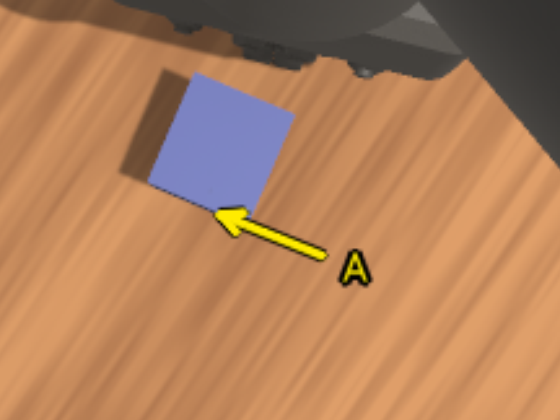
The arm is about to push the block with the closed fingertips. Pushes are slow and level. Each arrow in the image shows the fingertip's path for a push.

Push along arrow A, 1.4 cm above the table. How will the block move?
It slides, and turns clockwise by about 30° (seen from above).
